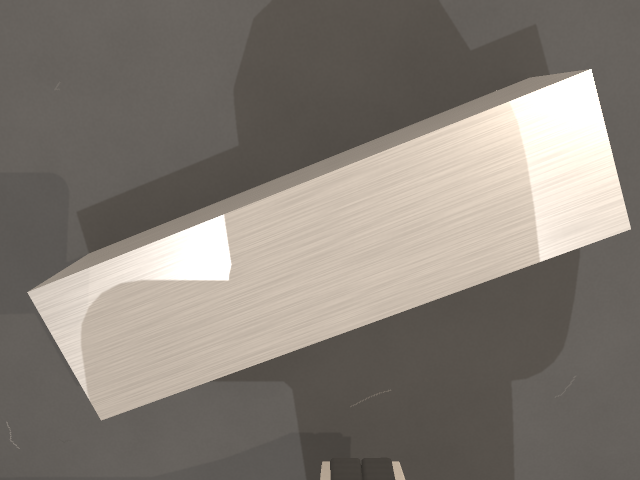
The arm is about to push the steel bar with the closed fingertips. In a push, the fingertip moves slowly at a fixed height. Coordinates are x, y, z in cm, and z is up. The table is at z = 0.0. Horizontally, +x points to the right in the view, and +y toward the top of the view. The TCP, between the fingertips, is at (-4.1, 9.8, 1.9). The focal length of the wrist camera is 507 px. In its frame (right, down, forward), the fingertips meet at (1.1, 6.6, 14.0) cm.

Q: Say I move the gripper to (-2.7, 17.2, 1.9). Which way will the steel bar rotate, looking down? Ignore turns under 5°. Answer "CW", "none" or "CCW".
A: CCW

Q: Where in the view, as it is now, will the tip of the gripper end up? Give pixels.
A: (425, 215)

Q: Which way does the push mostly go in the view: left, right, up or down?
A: up

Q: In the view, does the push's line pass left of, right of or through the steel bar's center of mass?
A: Right of it

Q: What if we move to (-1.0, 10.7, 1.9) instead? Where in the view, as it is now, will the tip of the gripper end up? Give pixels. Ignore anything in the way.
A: (478, 451)
